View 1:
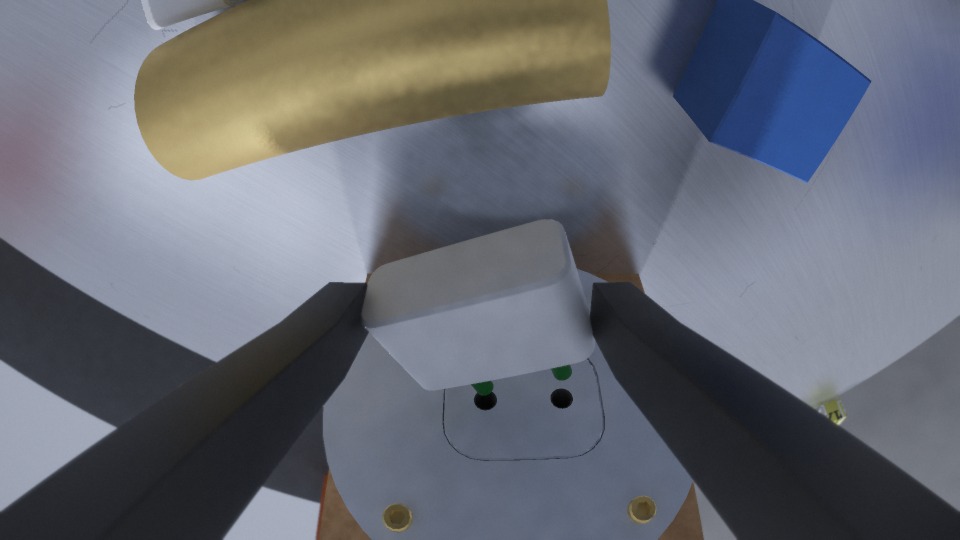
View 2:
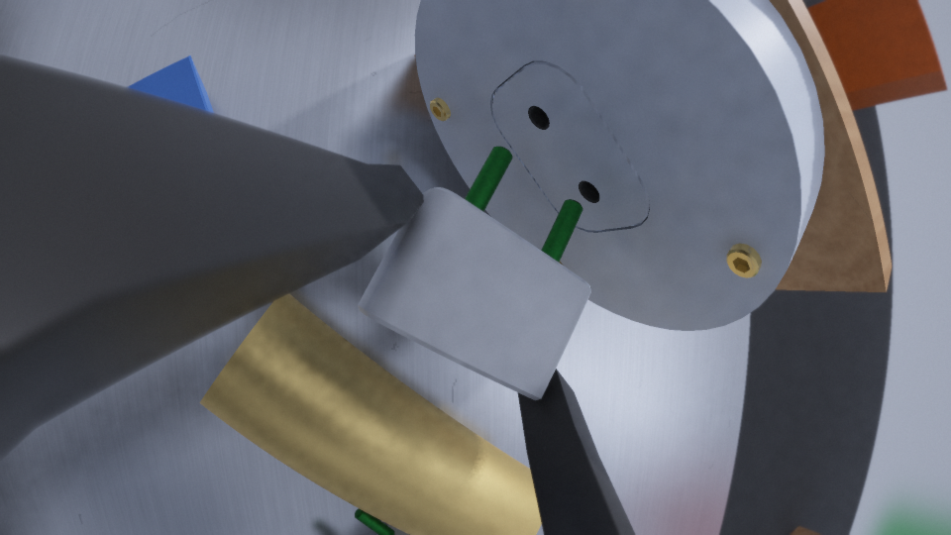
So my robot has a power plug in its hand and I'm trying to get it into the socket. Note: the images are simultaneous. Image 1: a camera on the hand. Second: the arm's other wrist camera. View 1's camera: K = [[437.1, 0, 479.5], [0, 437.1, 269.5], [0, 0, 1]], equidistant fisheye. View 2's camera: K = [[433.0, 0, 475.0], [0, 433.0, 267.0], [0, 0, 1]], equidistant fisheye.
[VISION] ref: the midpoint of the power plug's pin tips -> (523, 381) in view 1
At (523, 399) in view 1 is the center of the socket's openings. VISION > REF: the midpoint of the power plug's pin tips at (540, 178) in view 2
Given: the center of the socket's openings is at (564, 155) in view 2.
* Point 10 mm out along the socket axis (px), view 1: (527, 380)
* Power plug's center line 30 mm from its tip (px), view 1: (477, 305)
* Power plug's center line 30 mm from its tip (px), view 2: (473, 311)
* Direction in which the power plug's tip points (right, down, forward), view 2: [0.45, -0.87, 0.19]
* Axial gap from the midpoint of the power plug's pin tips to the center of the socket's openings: 7.6 mm
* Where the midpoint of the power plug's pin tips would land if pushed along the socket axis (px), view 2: (563, 158)
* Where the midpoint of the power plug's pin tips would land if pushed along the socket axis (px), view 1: (521, 395)

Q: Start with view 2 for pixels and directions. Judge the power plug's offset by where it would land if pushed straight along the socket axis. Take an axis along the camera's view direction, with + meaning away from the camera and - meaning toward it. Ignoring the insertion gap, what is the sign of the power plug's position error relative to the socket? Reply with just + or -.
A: +

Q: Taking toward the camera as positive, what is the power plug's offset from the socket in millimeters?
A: -1.1 mm

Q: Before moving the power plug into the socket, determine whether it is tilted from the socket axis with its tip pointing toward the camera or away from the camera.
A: Toward

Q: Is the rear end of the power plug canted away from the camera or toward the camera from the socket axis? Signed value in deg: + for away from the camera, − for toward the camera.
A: +5.0

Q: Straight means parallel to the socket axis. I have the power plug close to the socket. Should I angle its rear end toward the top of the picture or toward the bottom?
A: Top

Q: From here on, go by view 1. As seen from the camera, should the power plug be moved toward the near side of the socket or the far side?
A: near
